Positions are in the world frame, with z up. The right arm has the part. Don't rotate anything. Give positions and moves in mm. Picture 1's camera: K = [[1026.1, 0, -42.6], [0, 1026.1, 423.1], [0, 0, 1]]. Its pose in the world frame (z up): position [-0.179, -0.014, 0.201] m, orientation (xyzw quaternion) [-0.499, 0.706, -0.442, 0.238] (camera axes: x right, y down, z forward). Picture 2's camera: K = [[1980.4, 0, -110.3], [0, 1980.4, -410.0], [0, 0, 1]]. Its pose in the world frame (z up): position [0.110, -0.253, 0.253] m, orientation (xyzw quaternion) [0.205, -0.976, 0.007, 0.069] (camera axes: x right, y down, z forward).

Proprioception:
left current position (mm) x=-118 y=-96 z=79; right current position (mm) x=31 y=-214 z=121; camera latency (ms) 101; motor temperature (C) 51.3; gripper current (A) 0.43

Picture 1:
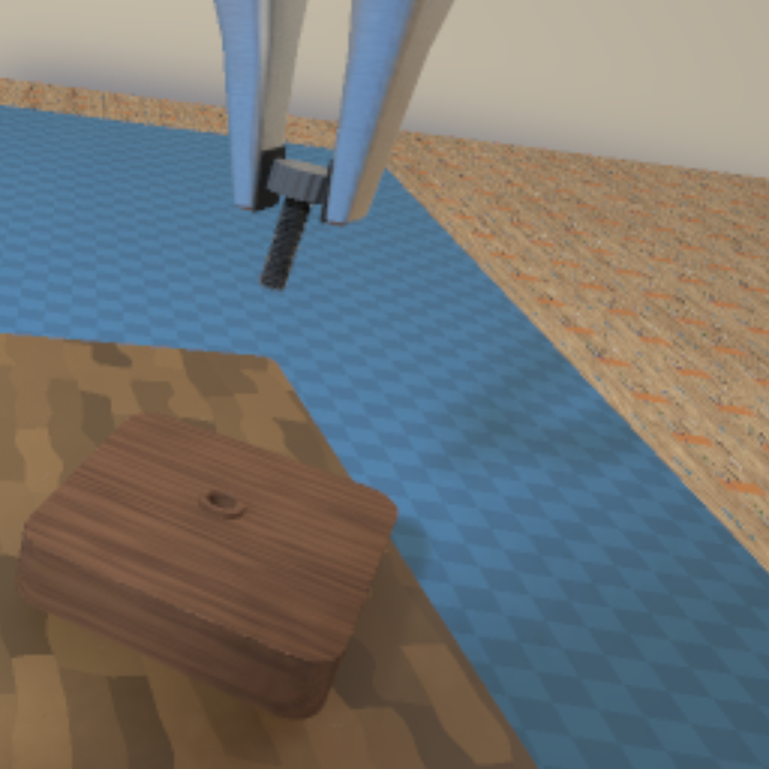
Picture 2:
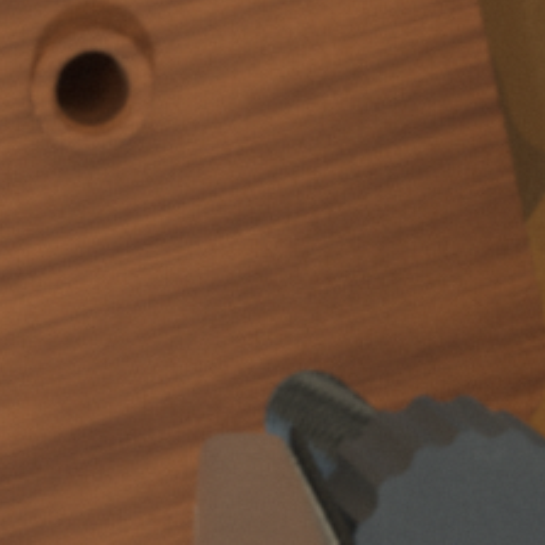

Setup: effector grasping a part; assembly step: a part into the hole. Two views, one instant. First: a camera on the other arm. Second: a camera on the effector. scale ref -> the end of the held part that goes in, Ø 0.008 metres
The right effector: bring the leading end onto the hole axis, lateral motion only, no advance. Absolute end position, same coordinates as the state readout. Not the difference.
x=33 y=-220 z=121
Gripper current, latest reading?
0.43 A
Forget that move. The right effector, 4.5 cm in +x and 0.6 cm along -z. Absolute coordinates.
x=76 y=-214 z=115
